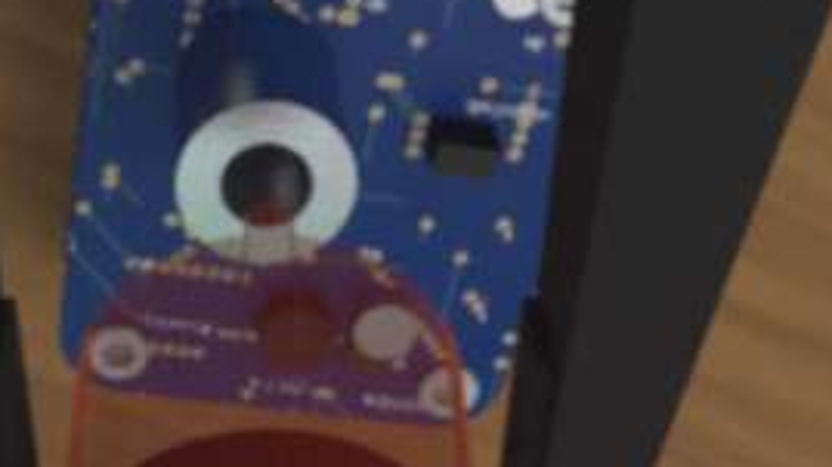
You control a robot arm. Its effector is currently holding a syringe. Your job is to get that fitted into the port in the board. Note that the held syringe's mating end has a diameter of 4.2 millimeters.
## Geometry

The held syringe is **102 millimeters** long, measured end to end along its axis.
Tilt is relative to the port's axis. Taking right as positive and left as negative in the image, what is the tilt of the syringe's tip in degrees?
3°
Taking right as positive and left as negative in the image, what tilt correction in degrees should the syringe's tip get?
-3°
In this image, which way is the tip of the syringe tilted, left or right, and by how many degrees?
Right, 3 degrees
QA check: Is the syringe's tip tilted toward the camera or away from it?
The tip is tilted 4° toward the camera.
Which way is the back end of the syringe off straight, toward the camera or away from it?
Away from the camera, by 4°.
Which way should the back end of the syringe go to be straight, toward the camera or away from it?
Toward the camera, by 4°.
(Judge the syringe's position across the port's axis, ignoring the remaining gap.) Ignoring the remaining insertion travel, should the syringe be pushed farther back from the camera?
Yes.
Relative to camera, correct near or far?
Far
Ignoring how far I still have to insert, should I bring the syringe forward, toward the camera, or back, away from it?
I should bring it back.
